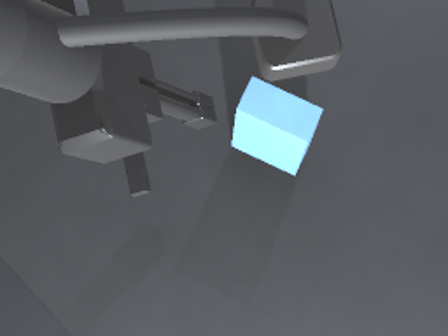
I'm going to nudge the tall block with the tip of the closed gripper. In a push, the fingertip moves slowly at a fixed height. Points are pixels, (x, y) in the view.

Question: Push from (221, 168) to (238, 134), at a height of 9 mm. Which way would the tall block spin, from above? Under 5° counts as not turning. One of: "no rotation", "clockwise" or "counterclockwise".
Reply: clockwise
